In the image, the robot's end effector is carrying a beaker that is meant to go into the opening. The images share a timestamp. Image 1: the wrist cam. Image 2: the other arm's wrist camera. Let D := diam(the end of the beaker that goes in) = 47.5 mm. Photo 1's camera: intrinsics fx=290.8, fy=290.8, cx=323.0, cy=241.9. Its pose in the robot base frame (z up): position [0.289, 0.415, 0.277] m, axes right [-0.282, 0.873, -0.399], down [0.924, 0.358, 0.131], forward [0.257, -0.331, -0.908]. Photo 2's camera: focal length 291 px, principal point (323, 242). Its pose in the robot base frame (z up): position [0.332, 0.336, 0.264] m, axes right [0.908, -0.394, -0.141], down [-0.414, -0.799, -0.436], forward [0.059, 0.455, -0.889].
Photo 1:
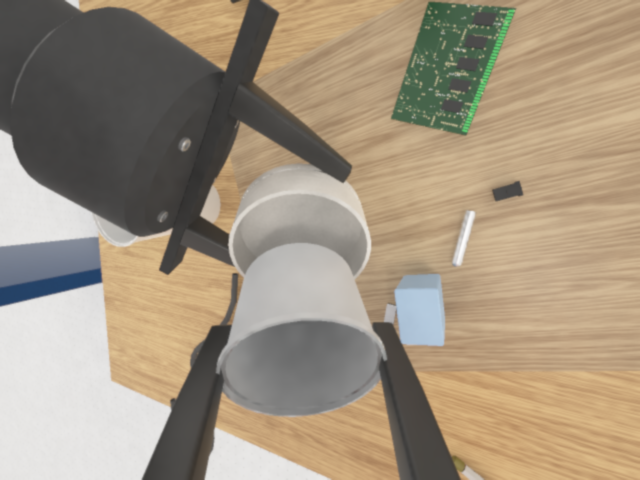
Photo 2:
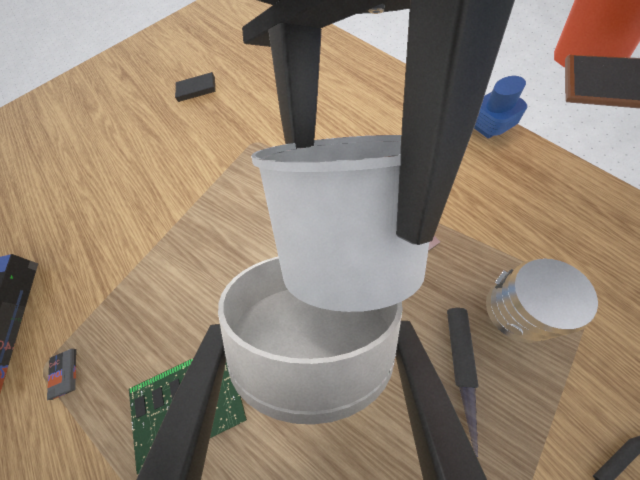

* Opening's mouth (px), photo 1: (301, 252)
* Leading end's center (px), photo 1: (299, 287)
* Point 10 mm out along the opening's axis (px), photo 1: (300, 269)
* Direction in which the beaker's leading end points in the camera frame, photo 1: [-0.11, -0.57, 0.82]
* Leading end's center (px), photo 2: (352, 268)
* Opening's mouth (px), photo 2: (311, 292)
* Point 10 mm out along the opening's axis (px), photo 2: (311, 266)
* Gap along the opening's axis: 5.3 mm
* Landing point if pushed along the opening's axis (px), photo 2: (351, 281)
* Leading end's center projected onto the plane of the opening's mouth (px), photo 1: (299, 278)
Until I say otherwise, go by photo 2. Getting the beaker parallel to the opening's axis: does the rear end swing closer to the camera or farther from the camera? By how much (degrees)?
0°
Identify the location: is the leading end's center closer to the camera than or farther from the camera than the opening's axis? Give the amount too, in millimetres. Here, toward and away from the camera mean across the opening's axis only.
Farther, 7.8 mm
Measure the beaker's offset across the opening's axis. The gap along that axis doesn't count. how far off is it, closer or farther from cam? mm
farther, 7.8 mm
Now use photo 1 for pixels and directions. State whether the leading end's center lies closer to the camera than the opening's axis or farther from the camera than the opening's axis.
Farther
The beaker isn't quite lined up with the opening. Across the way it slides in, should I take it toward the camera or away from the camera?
toward
